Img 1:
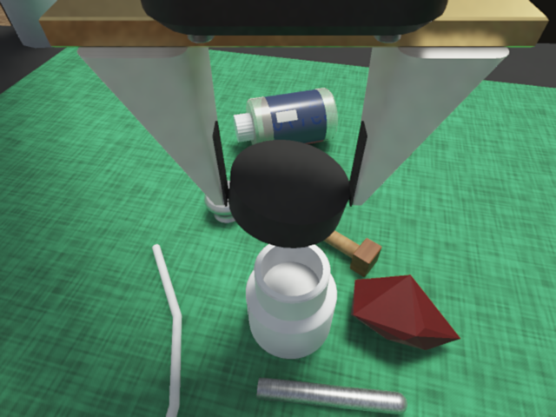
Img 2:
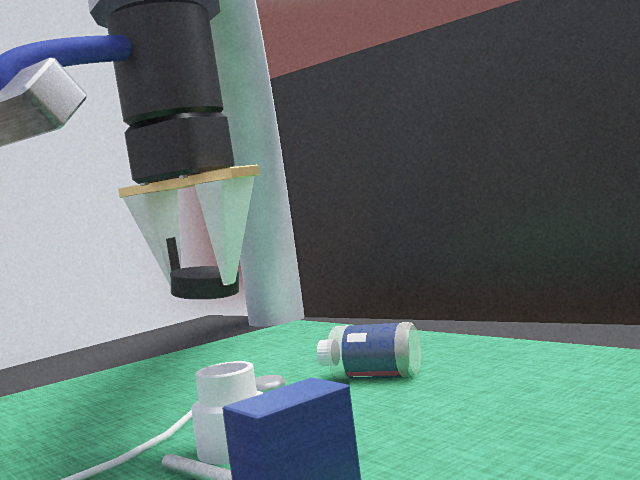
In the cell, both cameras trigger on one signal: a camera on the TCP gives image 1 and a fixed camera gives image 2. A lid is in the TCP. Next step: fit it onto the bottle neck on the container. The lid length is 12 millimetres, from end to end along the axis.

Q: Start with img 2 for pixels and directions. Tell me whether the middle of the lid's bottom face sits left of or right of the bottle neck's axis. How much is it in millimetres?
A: 5.0 mm left
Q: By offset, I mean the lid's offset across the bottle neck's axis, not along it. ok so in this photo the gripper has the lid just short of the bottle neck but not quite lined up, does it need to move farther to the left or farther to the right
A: farther to the right
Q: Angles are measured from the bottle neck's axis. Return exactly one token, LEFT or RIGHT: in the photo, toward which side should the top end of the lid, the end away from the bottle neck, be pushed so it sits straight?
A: LEFT
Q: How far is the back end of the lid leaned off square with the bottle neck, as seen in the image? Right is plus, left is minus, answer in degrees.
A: 6°
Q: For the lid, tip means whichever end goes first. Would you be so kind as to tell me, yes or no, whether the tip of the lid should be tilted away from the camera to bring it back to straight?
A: No
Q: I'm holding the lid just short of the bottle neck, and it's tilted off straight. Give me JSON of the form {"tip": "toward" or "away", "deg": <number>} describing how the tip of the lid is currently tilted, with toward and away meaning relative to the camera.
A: {"tip": "away", "deg": 6}
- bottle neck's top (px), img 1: [292, 267]
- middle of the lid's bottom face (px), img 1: [285, 202]
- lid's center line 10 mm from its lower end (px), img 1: [290, 182]
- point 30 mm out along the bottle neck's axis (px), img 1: [293, 225]
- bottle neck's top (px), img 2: [224, 368]
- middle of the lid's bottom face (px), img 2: [205, 292]
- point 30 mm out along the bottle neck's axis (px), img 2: [217, 319]
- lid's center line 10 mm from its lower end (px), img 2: [204, 275]
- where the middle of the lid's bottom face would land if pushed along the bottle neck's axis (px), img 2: [215, 370]
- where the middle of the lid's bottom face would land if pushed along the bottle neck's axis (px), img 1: [284, 274]
